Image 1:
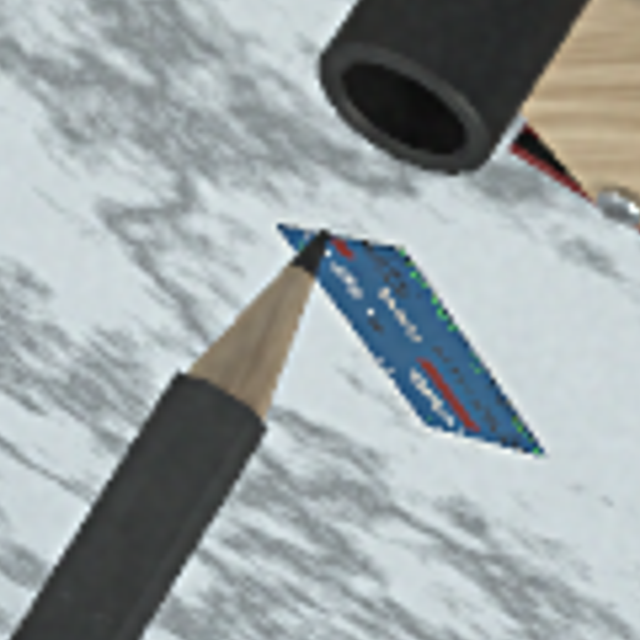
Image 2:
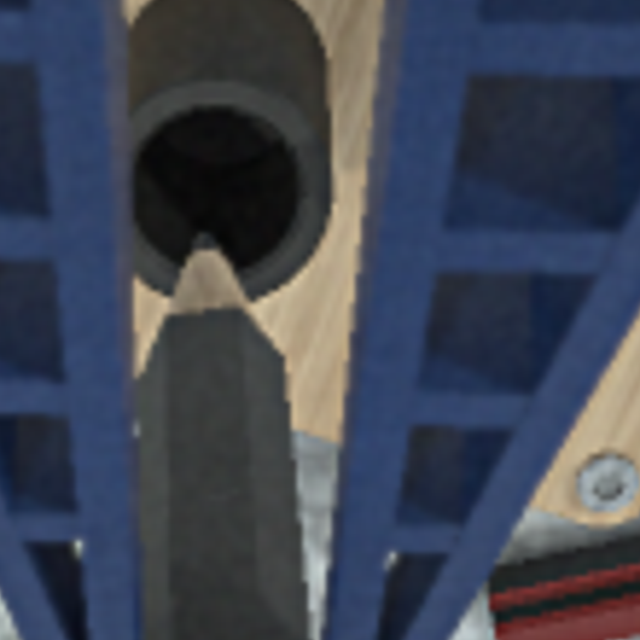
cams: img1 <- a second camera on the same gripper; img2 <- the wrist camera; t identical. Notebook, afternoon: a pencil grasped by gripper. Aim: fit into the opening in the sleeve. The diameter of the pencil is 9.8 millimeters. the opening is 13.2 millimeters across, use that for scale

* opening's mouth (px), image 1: (400, 113)
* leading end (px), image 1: (326, 231)
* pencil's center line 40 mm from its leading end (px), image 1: (95, 607)
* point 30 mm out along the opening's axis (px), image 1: (233, 368)
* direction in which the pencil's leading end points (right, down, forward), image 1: [0.52, -0.84, 0.16]
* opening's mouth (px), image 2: (214, 196)
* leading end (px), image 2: (205, 239)
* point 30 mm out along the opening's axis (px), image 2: (202, 352)
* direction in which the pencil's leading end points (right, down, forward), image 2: [0.00, -0.66, 0.75]
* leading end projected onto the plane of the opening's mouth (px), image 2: (210, 168)
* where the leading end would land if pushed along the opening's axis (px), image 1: (408, 105)
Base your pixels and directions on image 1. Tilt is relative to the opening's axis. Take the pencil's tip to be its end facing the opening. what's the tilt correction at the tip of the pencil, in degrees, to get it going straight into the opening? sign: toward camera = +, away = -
-6°
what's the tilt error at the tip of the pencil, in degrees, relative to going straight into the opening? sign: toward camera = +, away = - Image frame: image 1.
+6°
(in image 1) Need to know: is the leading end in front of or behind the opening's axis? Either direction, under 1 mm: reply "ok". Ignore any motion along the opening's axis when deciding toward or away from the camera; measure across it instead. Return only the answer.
in front
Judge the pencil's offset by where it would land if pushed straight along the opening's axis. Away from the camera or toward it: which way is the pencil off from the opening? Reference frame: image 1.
toward
